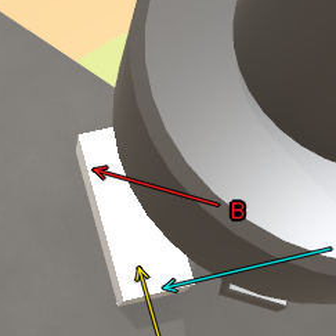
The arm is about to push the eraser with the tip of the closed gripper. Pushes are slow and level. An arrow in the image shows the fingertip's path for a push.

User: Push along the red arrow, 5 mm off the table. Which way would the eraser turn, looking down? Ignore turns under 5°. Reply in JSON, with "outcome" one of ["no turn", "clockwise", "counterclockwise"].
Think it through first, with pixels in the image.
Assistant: The push goes from [217, 205] to [94, 169].
In the image, it goes mostly left.
The center of mass is at [131, 213].
The push's line passes above the center of mass.
Pushing left, above the center of mass, turns it counterclockwise.
Answer: {"outcome": "counterclockwise"}
